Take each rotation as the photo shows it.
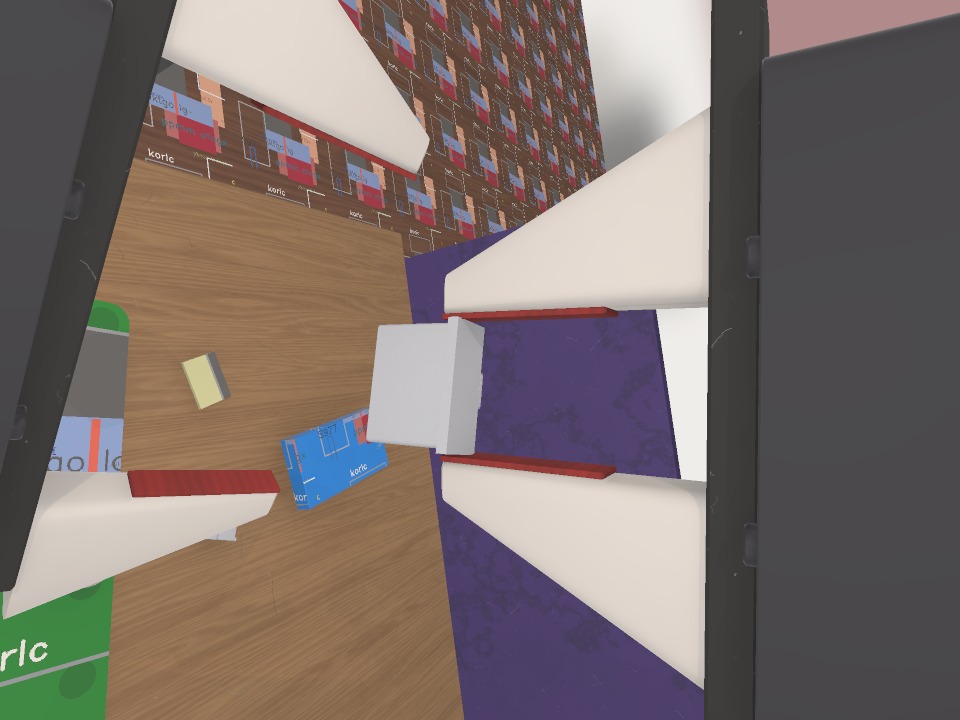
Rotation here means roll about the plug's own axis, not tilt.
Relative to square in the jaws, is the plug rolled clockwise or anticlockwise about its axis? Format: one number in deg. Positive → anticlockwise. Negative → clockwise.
-8
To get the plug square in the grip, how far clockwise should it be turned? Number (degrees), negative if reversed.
-8
